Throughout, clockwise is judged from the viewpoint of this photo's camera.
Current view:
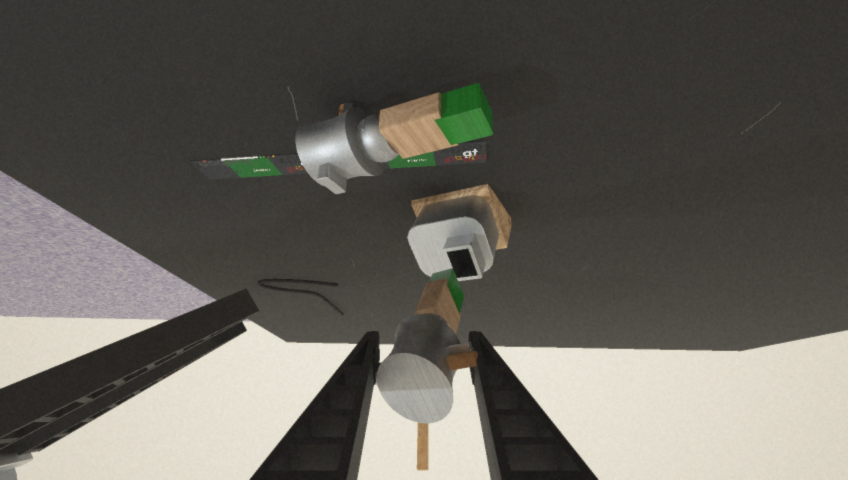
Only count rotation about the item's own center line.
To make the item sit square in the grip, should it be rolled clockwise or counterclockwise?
clockwise
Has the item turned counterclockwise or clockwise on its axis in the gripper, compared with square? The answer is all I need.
counterclockwise
